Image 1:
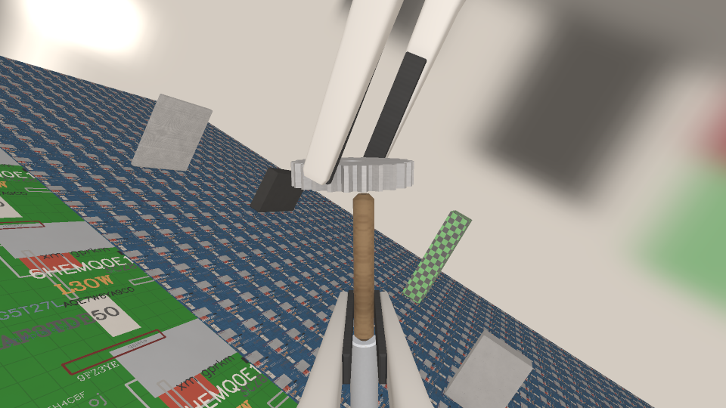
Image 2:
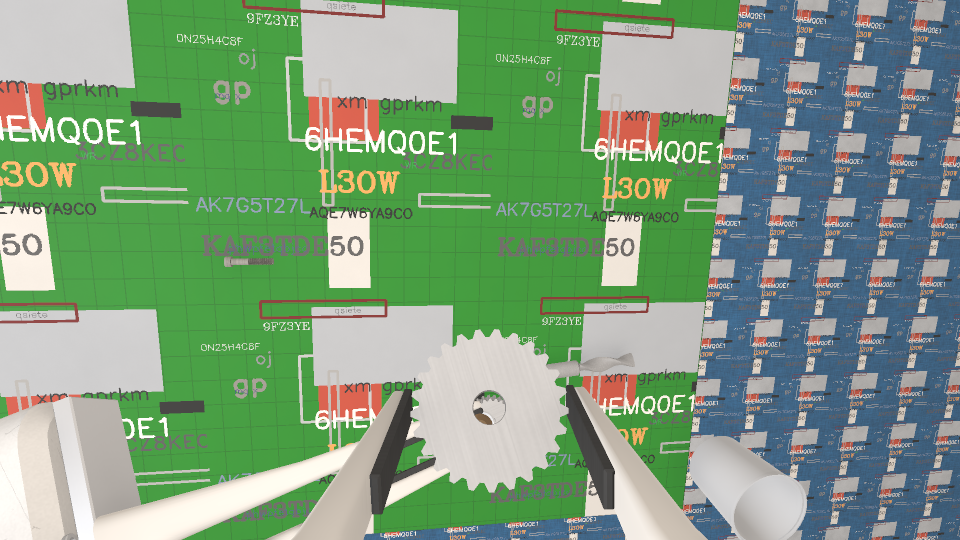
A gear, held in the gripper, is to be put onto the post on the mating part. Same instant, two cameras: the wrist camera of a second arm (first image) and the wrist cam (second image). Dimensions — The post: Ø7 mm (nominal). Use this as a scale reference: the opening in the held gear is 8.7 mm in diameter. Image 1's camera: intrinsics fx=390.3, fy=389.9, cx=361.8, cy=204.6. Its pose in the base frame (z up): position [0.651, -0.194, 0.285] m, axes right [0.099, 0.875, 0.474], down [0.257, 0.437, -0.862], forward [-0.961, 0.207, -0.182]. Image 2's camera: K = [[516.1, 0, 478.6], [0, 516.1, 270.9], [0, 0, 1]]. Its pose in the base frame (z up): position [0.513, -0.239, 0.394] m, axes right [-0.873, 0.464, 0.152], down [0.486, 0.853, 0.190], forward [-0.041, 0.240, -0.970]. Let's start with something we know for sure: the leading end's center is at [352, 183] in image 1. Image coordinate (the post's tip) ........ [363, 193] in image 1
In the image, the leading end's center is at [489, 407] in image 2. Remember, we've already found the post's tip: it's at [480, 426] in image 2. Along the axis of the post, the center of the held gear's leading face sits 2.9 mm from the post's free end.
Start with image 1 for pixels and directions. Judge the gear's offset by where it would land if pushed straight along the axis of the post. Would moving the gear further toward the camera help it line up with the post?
Yes
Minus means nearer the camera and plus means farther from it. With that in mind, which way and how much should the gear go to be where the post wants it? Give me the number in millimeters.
-4.3 mm
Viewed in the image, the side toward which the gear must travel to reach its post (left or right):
Right
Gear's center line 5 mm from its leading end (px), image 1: [352, 168]
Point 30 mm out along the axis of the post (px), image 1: [363, 99]
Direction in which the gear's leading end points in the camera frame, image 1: [0.00, 0.98, 0.18]
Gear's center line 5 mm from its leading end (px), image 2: [489, 407]
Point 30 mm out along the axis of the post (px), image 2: [478, 429]
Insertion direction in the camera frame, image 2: [0.02, 0.27, 0.96]
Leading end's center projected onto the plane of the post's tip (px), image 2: [489, 408]
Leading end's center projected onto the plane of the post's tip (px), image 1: [352, 192]
